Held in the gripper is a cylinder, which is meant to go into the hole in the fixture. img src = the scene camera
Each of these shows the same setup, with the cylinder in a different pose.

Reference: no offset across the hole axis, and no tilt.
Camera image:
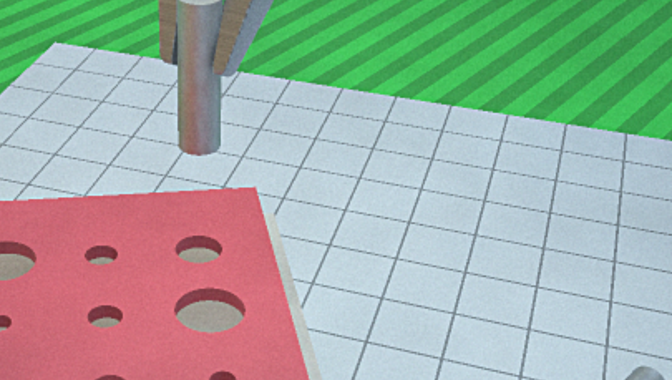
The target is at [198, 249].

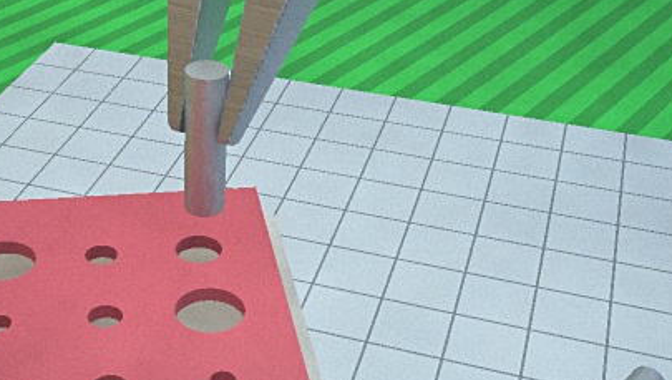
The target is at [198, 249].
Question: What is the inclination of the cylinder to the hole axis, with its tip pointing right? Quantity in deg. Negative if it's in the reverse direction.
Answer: -1

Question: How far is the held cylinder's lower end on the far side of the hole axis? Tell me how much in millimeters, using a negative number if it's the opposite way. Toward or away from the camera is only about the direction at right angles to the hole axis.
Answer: +2.5

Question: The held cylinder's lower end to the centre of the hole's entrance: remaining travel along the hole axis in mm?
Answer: 11.7 mm

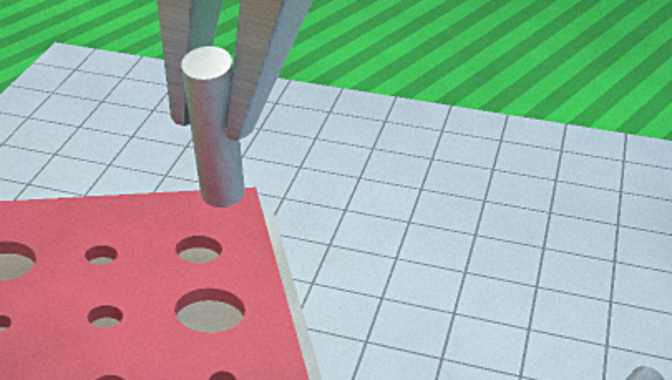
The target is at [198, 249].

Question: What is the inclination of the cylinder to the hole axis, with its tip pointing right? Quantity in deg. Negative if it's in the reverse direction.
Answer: +6

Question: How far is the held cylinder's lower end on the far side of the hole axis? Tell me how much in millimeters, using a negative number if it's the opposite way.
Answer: -17.8

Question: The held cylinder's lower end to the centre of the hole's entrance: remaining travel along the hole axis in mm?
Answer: 29.3 mm

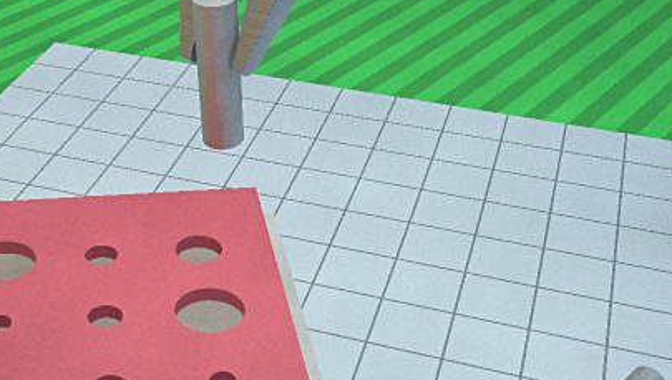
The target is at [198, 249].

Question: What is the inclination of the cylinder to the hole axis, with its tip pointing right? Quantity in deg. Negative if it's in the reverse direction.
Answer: +4

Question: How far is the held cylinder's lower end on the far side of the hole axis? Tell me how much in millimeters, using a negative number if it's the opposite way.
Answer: +6.1

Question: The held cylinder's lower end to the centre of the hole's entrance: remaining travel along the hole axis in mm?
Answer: 29.6 mm

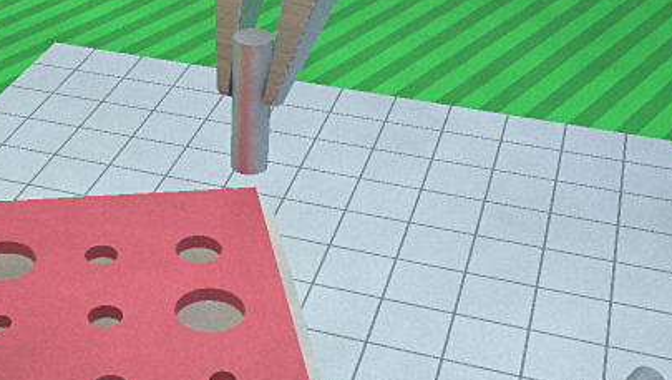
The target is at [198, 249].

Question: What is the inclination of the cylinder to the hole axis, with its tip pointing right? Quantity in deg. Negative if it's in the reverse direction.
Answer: 0

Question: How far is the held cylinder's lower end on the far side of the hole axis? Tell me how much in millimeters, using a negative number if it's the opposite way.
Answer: +29.5

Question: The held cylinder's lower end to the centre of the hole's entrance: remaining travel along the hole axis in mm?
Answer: 7.7 mm

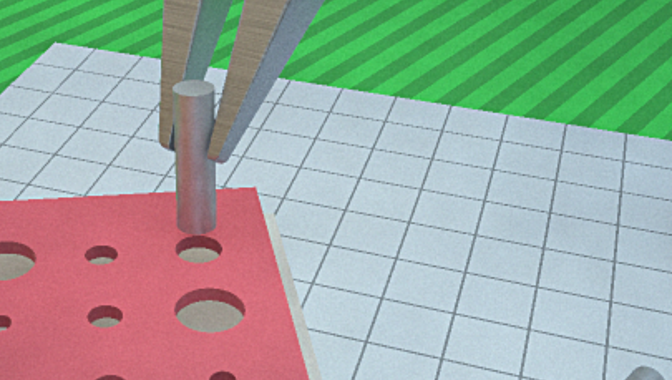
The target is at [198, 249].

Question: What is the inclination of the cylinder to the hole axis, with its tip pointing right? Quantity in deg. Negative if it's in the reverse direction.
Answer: +1

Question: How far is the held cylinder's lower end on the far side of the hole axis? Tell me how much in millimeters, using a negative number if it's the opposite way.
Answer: +5.8

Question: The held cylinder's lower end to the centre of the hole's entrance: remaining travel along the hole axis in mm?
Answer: 3.6 mm

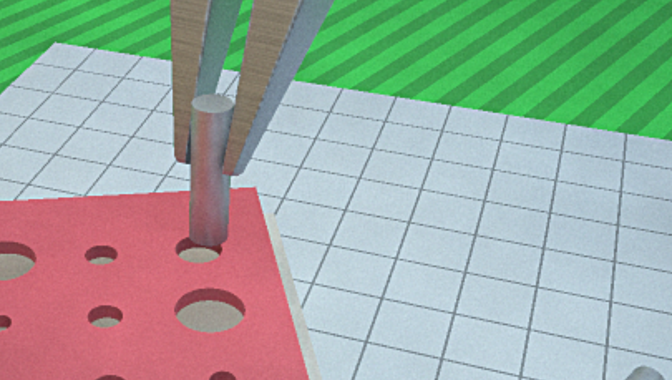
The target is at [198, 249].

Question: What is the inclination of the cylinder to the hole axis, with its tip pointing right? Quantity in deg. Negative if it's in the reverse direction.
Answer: -1

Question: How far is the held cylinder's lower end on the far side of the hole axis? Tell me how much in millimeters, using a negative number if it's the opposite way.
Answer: +5.7

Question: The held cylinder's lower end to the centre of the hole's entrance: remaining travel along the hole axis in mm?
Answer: 0.4 mm

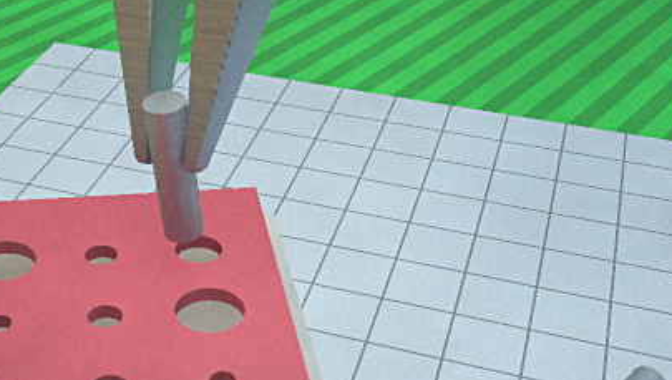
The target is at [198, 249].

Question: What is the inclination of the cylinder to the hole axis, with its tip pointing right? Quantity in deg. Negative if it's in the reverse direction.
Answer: +7

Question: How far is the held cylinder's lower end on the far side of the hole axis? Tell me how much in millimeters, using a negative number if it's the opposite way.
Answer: -1.0

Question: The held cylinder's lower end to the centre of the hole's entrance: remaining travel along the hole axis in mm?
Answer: 6.6 mm
